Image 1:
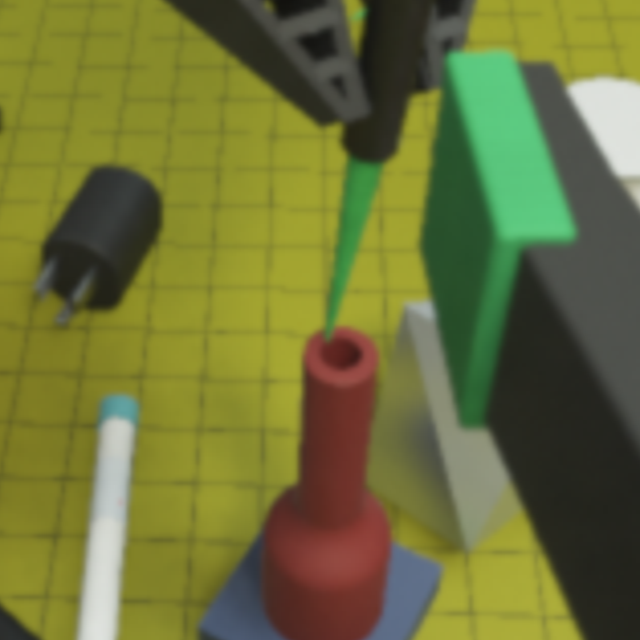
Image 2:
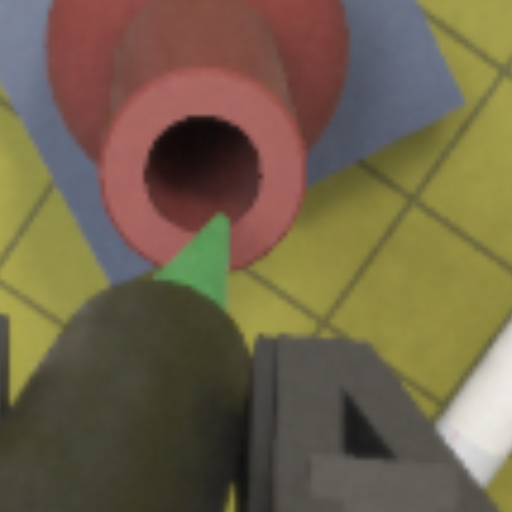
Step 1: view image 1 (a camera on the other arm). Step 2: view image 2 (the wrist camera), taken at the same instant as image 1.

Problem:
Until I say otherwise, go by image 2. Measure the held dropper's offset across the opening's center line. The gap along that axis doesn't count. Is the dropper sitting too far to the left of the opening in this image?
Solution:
No
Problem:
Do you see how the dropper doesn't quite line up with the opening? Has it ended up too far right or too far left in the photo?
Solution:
It's ended up too far right.
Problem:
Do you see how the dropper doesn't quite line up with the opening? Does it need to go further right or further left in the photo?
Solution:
It needs to go further left.
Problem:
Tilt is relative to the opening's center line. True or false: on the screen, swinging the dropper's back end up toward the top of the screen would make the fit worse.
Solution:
True
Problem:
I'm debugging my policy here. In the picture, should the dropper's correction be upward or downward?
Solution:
Upward
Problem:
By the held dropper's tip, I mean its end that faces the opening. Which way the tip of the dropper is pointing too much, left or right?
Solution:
It points too much to the right.
